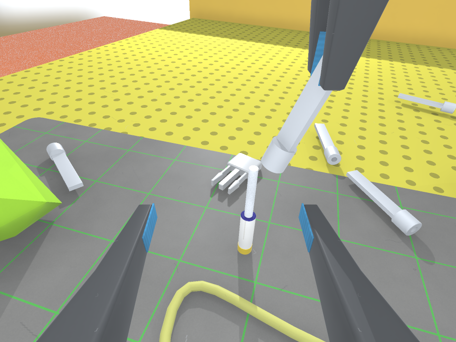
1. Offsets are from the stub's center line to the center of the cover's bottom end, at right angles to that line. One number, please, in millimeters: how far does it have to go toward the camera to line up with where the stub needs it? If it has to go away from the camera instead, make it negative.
+2.1 mm

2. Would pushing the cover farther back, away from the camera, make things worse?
Yes

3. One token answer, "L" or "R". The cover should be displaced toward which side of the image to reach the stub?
L

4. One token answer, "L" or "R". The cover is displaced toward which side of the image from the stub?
R

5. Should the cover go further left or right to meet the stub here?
left

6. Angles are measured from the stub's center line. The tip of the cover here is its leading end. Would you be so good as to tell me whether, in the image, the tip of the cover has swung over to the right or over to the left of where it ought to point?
It has swung 18.3° over to the left.

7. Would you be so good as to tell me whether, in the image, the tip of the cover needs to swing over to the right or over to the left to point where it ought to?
It needs to swing 18.3° over to the right.
